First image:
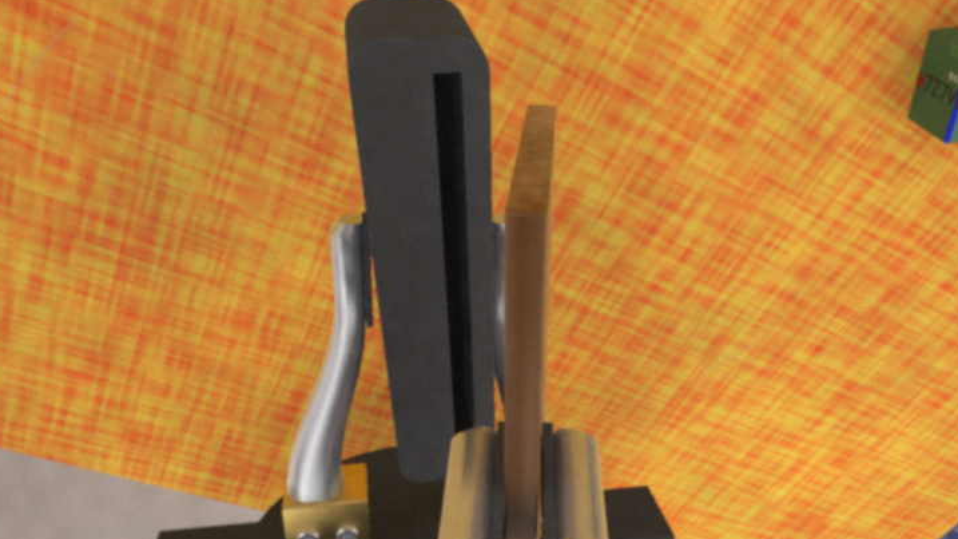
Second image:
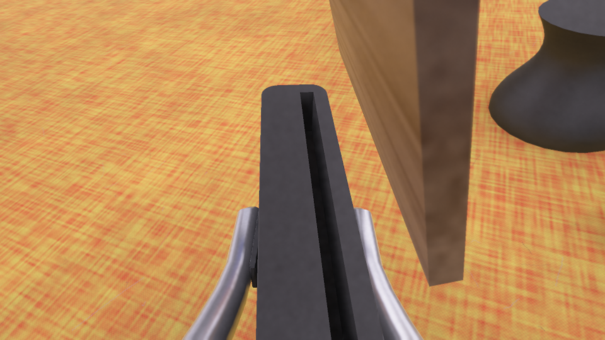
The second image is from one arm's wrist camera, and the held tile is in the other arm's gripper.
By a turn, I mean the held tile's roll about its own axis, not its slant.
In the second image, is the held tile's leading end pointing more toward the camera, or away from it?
Away
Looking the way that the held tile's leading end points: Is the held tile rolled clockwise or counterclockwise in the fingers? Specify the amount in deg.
0.1 deg clockwise
